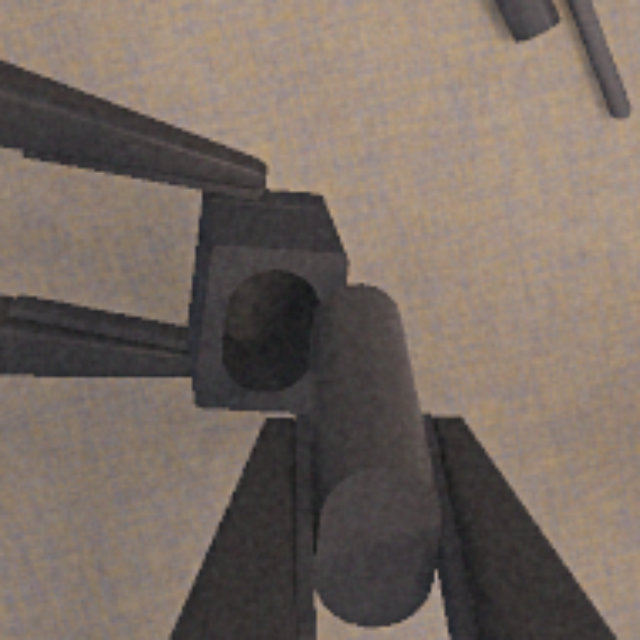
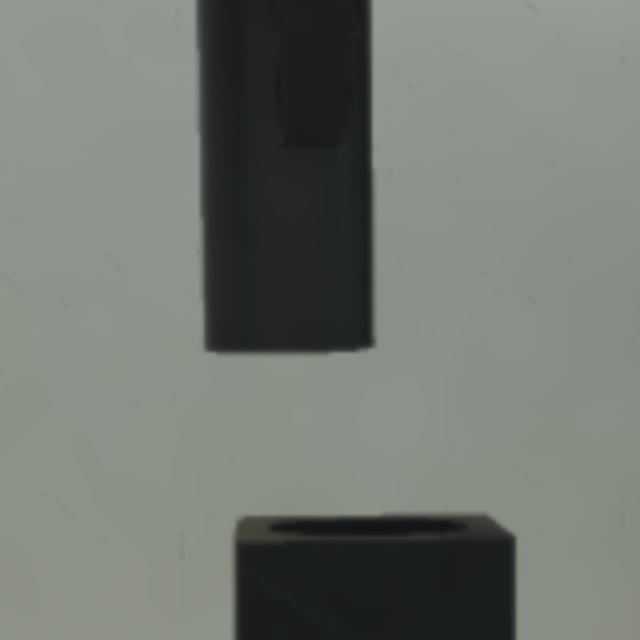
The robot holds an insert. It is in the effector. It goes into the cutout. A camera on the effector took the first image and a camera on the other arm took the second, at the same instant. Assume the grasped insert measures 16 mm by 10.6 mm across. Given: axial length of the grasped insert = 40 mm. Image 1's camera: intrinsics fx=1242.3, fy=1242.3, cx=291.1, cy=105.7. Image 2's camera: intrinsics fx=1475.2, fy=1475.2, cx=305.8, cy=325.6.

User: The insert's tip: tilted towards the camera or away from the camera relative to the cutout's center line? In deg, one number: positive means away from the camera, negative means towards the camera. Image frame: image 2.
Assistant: 7
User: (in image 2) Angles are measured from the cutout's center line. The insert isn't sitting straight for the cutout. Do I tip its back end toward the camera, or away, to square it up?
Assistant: Away
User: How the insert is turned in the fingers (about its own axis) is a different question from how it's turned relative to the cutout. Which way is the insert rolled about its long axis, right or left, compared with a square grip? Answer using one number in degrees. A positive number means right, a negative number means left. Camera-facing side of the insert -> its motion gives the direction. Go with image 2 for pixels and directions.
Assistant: -6
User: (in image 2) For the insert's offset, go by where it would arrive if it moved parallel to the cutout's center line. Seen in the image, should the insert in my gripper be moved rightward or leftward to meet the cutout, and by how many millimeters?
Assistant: Rightward, 7.0 mm
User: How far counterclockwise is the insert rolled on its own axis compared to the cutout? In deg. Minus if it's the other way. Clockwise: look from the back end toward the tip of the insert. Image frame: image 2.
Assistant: 2
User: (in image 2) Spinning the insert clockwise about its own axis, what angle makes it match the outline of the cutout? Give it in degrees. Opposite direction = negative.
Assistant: 2
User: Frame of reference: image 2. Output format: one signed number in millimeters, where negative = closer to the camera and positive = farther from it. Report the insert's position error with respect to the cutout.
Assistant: 7.3
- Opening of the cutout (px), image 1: [270, 332]
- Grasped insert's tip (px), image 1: [354, 346]
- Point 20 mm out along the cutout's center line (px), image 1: [288, 410]
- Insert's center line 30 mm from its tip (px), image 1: [370, 486]
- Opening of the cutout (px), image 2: [368, 526]
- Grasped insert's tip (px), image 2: [289, 347]
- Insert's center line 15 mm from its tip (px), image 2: [286, 185]
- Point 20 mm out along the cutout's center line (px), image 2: [366, 300]
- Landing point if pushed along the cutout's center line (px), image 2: [291, 517]
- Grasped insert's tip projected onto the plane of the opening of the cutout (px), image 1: [334, 289]
